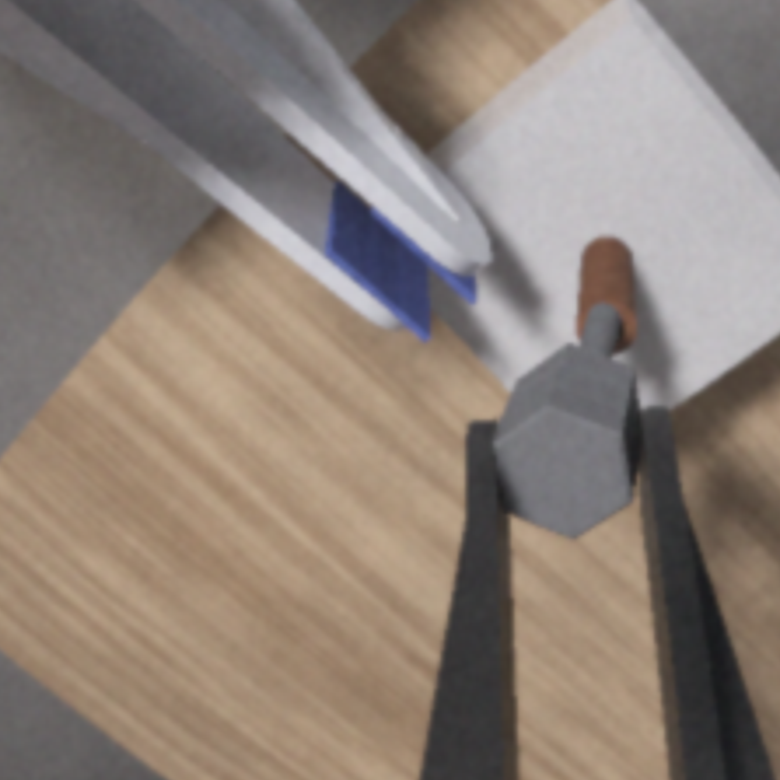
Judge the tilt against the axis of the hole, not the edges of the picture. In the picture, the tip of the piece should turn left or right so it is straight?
left

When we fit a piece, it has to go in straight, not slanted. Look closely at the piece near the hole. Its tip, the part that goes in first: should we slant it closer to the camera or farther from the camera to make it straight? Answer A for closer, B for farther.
A

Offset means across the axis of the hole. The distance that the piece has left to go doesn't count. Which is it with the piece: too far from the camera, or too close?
Too close to the camera, 2 mm.

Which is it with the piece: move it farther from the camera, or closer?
Move it farther from the camera, 2 mm.

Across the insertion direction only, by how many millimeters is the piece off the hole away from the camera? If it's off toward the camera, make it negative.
-2 mm
